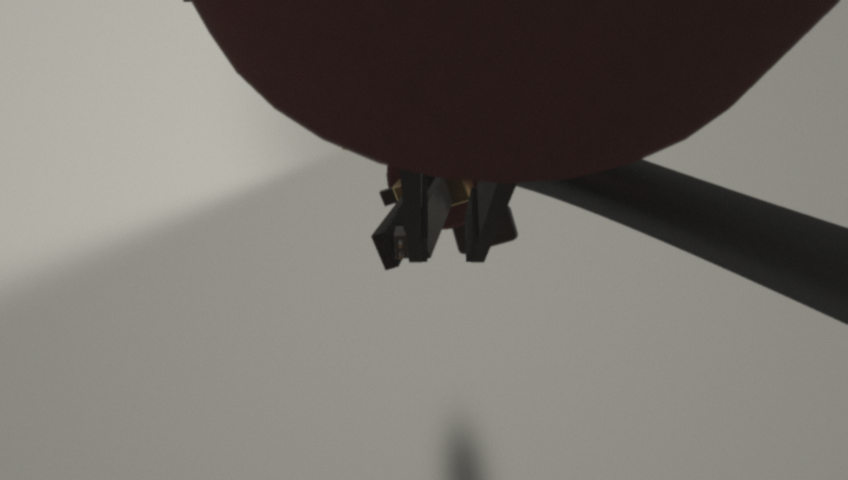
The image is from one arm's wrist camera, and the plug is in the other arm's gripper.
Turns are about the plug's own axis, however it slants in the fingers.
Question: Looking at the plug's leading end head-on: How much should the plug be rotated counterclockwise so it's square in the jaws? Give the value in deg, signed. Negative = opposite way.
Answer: 18
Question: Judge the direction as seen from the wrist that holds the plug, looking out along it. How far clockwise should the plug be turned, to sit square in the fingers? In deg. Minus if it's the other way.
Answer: 18
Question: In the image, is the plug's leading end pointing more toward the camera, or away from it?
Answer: Toward
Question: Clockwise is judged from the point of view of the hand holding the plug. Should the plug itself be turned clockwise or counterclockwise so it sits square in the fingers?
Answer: Clockwise
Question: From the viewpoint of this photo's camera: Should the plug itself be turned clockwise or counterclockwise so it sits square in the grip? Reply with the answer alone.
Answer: Counterclockwise
